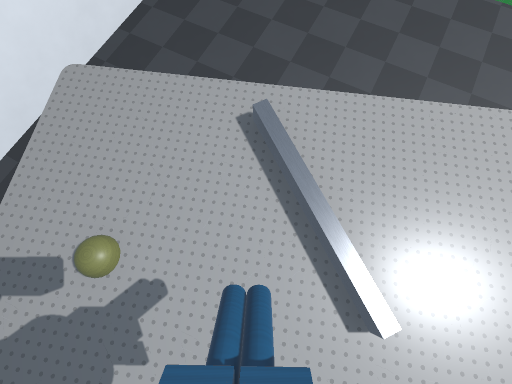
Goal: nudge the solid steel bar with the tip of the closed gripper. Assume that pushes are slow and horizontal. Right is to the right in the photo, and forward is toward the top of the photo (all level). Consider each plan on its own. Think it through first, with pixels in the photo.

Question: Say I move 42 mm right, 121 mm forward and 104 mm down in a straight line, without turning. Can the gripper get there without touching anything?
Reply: Path of the gripper's tip: (246, 298) to (293, 166)
Height above the table: 130 mm to 27 mm
After 151 mm, a finger hits the solid steel bar at (297, 180).
Answer: No.

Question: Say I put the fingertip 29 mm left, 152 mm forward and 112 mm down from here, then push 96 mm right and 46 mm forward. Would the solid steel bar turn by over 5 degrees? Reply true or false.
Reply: Center of mass: (313, 205)
Path: (227, 144) to (310, 109)
Looking along the push, its line passes 103 mm left of the center of mass.
Pushing on the left turns it clockwise.
Answer: true

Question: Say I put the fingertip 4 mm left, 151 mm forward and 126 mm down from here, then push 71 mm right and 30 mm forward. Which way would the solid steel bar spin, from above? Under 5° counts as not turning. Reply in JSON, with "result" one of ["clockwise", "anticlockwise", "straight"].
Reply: Center of mass: (313, 205)
Path: (250, 151) to (309, 127)
Looking along the push, its line passes 90 mm left of the center of mass.
Pushing on the left turns it clockwise.
Answer: {"result": "clockwise"}
